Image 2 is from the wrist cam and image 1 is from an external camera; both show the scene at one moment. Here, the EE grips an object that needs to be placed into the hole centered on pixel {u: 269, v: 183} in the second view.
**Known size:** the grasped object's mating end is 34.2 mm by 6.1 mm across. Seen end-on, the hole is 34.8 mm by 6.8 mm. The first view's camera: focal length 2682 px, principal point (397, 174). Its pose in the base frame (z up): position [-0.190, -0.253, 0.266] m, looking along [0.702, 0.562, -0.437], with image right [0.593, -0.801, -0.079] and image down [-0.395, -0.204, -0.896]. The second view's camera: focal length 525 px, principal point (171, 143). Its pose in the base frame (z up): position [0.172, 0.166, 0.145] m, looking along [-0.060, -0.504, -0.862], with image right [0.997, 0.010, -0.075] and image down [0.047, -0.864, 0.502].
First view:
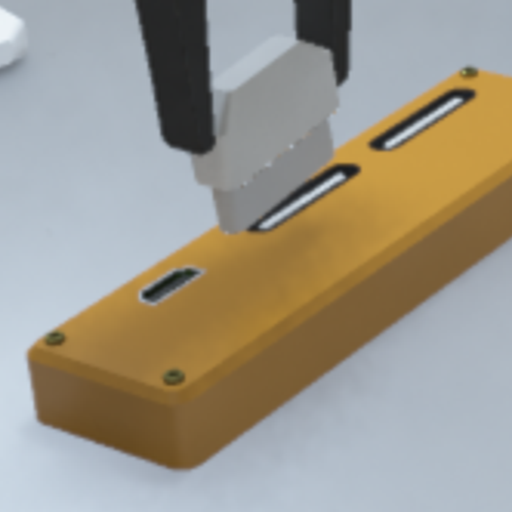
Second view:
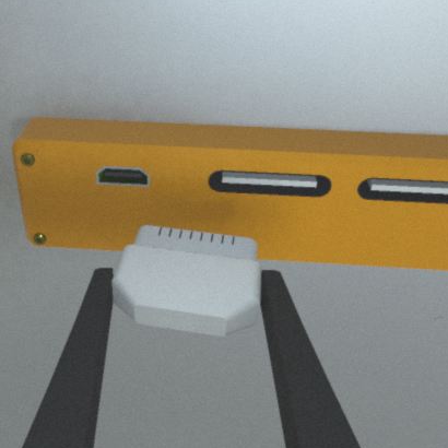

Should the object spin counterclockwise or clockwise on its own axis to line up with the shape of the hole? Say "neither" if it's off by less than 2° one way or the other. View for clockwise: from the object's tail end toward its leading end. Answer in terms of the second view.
neither

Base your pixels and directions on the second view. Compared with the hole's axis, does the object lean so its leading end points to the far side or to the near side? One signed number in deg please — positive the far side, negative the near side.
1

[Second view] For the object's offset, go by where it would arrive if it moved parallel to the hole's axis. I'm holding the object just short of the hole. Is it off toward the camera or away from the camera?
It's off away from the camera.

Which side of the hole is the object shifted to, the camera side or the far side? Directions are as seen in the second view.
The far side, 9 mm.

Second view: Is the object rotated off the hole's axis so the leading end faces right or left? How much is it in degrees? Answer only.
right, 6°
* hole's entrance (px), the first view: (302, 197)
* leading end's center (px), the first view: (278, 191)
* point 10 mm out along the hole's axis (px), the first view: (298, 154)
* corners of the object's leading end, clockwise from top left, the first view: (214, 229), (316, 148), (340, 154), (238, 236)
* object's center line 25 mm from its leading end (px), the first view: (257, 83)
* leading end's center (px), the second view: (197, 239)
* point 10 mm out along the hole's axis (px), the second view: (272, 204)
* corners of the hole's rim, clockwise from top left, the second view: (211, 171), (330, 177), (326, 196), (210, 190)
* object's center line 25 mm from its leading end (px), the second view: (182, 305)
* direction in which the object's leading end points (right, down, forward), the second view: [0.18, -0.49, 0.85]
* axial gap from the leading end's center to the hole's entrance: 13 mm
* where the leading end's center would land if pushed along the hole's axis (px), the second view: (198, 211)
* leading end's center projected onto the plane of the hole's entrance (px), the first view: (284, 249)

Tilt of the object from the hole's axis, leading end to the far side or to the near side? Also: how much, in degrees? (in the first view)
far side, 5°

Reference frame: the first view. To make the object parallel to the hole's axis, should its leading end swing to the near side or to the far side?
near side
